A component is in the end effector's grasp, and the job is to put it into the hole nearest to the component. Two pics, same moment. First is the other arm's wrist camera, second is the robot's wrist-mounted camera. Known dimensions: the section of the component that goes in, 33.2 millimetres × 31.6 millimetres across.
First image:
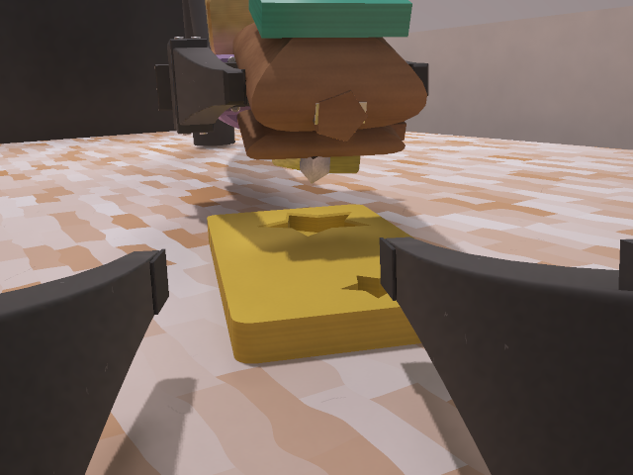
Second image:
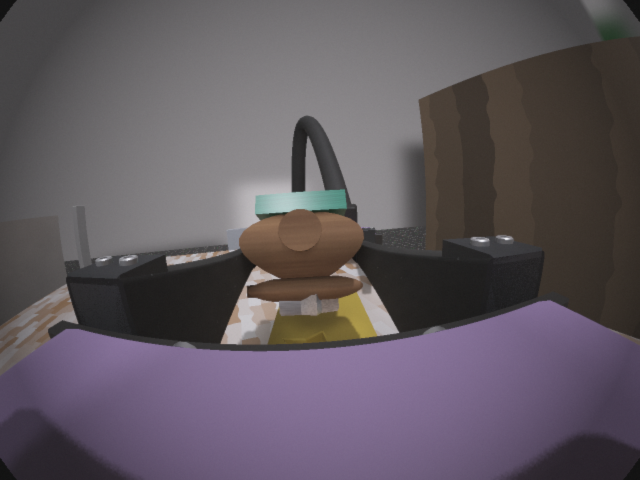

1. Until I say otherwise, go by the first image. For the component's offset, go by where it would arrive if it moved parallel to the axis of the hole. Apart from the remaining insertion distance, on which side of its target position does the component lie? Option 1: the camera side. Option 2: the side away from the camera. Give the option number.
1
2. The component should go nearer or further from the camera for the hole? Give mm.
Further, 2.2 mm.
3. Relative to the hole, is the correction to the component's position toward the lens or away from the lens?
Away from the lens
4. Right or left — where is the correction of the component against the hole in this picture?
Left
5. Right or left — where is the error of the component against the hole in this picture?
Right
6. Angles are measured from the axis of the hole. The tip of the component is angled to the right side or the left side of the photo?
It is angled to the left side.
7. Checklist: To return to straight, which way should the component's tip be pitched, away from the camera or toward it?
The tip should be pitched 20.0° toward the camera.
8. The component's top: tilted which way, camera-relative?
Toward the camera.
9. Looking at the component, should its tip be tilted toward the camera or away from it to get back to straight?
toward
